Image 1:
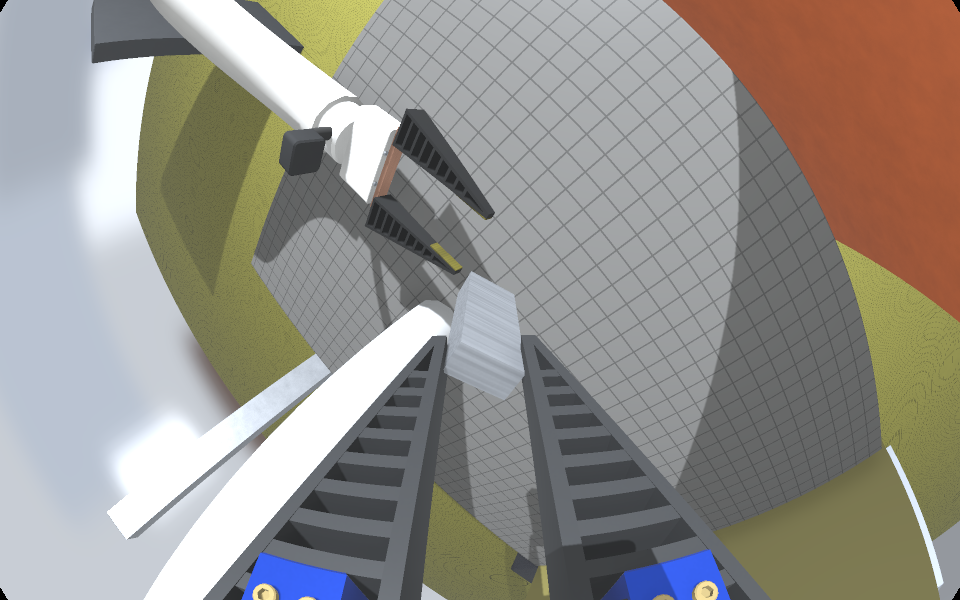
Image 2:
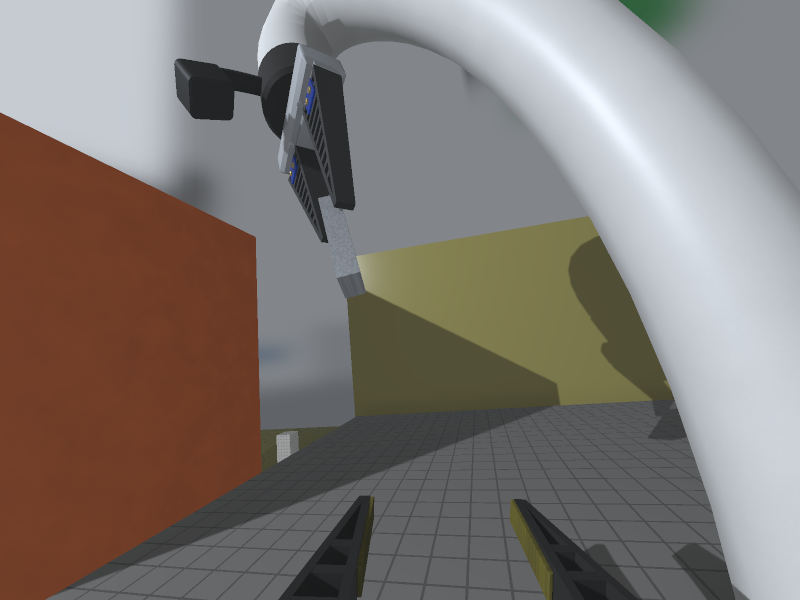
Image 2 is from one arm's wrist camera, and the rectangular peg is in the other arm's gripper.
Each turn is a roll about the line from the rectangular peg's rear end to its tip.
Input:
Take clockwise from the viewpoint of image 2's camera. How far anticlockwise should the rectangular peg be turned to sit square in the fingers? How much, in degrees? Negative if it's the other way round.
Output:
-30
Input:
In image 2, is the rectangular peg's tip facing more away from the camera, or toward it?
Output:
toward
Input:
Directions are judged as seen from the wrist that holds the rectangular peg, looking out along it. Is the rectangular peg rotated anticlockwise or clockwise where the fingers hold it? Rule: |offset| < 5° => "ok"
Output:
clockwise
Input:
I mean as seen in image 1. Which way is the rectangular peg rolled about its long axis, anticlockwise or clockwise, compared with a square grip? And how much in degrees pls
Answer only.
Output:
clockwise, 30°
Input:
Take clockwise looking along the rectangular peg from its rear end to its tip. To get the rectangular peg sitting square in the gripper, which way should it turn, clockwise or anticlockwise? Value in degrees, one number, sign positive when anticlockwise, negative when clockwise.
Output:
+30
